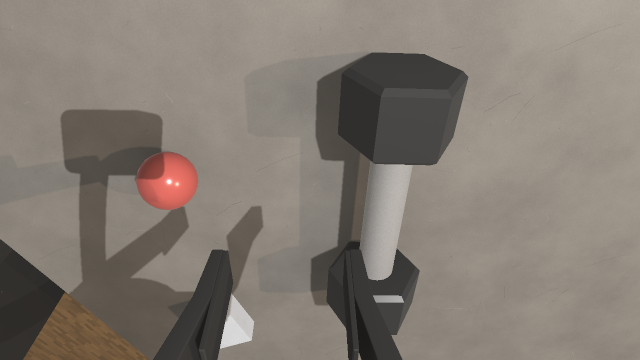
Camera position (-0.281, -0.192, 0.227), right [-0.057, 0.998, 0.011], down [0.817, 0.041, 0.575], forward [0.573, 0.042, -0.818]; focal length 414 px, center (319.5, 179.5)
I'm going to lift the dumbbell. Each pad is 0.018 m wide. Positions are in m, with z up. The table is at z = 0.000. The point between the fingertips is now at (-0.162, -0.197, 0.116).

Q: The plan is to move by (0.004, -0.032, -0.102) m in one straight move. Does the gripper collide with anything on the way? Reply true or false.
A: false
